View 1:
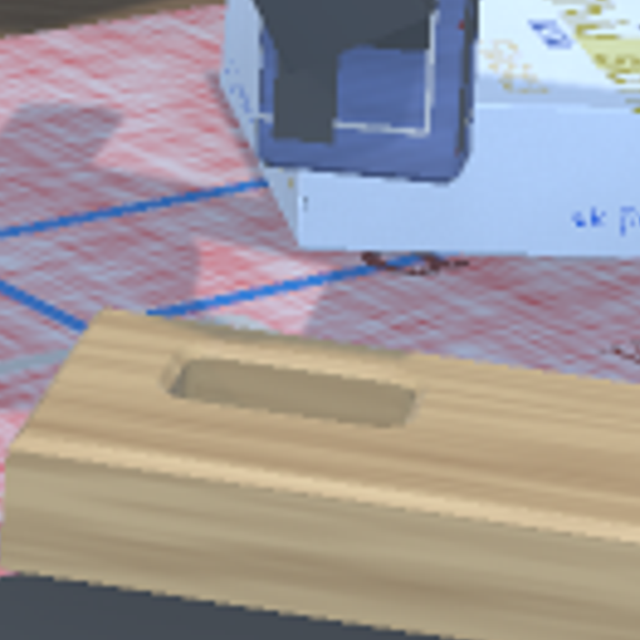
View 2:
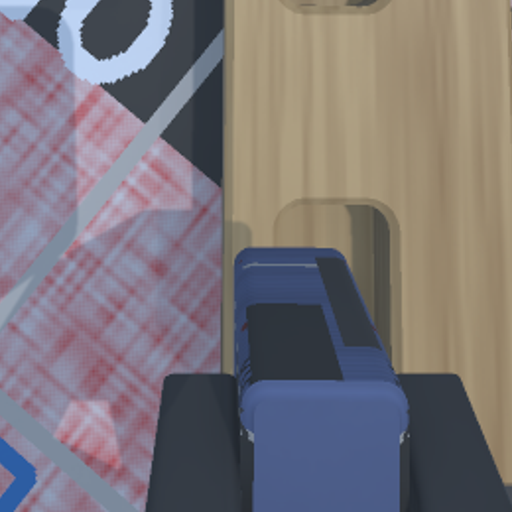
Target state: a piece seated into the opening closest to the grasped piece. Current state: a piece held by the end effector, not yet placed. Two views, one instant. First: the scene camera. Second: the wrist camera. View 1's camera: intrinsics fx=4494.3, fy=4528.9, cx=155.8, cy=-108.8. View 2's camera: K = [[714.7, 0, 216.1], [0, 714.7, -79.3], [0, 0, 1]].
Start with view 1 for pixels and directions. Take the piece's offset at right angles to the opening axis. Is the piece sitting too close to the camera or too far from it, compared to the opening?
Too far
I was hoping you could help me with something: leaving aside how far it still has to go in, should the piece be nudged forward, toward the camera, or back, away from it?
forward
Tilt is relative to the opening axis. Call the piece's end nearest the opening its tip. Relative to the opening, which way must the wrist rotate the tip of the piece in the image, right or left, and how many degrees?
Left, 2 degrees
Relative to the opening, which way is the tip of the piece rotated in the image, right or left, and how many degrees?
Right, 2 degrees
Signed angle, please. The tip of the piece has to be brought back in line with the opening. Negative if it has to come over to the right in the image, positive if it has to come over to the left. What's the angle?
2°
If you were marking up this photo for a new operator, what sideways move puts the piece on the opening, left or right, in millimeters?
Left, 4.8 mm
